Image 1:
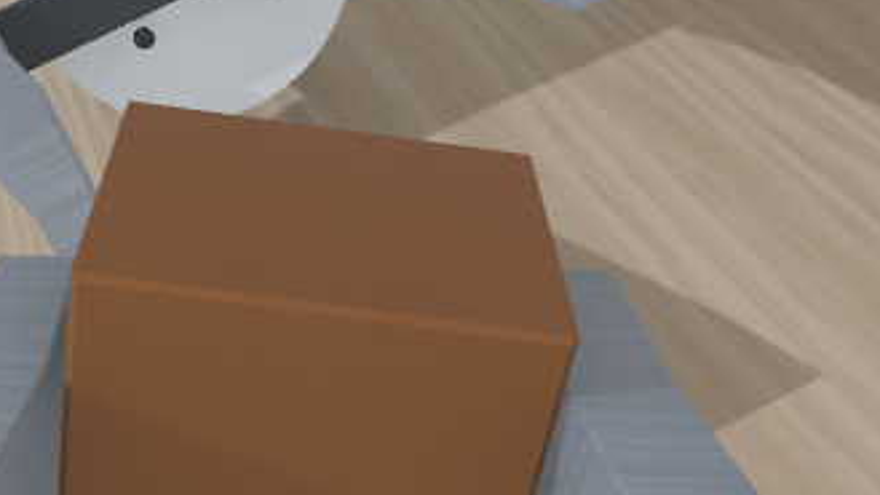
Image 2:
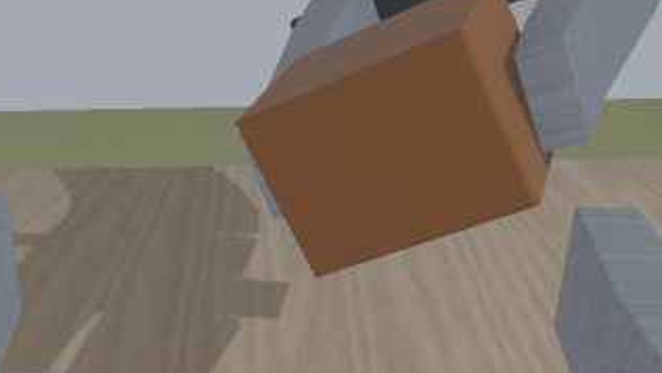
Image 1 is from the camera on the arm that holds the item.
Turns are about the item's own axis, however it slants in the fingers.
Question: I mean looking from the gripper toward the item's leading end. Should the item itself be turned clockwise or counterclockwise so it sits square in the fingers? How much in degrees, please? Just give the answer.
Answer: Counterclockwise, 6 degrees

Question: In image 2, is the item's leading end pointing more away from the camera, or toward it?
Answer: Toward

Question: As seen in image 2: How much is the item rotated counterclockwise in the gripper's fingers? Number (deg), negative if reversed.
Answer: 6

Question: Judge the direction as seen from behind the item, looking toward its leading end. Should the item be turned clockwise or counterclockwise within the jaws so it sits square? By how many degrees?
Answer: Counterclockwise, 6 degrees

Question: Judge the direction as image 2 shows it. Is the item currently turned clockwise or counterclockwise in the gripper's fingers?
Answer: Counterclockwise
